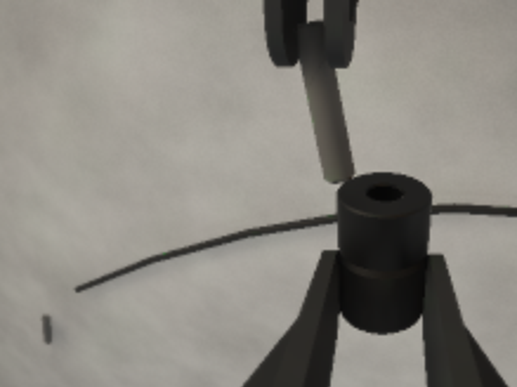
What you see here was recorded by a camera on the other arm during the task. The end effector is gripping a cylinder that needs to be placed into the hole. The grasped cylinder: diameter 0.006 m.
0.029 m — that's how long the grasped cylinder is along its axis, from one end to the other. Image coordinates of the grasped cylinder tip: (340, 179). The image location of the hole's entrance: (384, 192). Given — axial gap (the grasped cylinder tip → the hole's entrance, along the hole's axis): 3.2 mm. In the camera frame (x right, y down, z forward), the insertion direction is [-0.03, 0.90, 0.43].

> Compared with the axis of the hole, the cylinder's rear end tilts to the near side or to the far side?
far side
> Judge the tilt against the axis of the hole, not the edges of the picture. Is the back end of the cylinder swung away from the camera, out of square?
Yes
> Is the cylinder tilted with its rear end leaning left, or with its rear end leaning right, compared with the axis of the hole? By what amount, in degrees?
left, 11 deg
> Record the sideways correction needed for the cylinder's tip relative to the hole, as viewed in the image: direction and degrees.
Left, 11°
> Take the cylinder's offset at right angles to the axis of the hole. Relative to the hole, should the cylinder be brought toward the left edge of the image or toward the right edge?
It should be brought toward the right edge.
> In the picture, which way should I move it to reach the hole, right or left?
right
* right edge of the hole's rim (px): (402, 192)
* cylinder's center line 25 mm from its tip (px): (314, 46)
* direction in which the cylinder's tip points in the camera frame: [0.17, 0.94, 0.30]
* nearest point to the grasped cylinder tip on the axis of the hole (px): (385, 176)
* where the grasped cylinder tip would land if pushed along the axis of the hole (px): (340, 194)
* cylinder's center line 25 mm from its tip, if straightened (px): (339, 46)
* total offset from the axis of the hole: 8 mm
